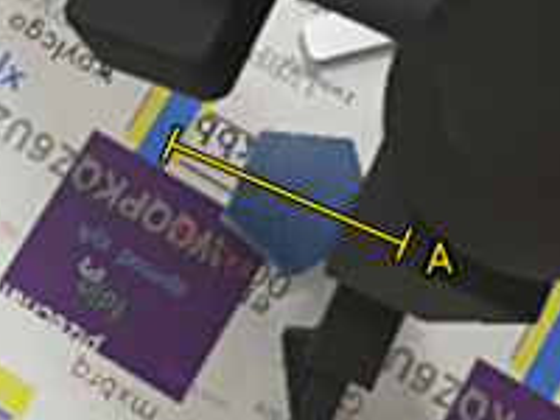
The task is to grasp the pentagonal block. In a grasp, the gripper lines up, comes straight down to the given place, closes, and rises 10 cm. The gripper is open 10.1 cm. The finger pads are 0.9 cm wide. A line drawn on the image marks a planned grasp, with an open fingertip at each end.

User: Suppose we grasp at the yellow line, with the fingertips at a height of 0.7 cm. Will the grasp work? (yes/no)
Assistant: yes
